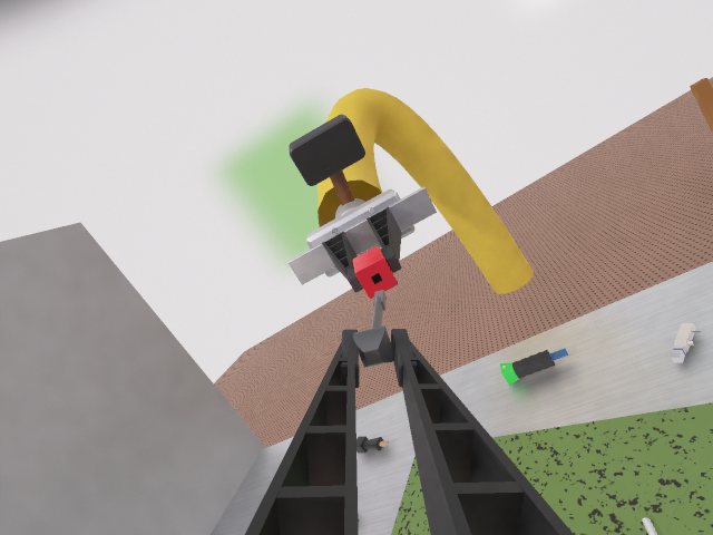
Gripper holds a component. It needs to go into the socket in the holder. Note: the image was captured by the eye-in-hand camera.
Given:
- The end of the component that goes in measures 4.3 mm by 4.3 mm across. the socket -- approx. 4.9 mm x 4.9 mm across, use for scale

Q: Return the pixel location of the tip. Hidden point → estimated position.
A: [380, 294]
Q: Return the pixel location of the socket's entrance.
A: [376, 278]
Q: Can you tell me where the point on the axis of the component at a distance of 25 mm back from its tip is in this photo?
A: [377, 319]
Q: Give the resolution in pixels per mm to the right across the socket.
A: 1.9
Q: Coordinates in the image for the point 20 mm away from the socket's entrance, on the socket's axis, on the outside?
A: [381, 292]
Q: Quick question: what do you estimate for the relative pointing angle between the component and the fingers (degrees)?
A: 8°
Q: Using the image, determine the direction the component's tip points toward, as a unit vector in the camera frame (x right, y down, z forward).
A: [0.11, -0.33, 0.94]
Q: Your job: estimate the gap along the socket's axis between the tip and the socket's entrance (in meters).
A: 0.0245 m
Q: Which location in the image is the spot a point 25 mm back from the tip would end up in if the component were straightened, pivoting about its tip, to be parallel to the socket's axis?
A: [388, 317]
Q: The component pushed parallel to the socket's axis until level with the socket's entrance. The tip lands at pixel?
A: [374, 277]
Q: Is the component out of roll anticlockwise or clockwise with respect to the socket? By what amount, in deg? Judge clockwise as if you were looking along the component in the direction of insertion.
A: Can't tell exactly from this view: probably between 20° clockwise and 15° anticlockwise. A closer look or another angle would help.
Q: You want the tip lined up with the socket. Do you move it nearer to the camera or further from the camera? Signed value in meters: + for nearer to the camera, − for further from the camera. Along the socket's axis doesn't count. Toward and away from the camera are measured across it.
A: -0.0009
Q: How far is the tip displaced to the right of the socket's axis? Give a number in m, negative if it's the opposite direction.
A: -0.0008
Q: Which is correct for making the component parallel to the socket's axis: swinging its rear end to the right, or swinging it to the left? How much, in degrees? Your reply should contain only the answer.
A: right, 10°
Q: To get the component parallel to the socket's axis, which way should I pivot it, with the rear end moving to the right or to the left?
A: right
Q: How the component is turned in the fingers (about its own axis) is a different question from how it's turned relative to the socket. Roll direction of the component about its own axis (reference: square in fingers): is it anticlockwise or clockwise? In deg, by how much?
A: Hard to tell from this view: probably between 4° clockwise and 31° anticlockwise. A closer look or another angle would help.
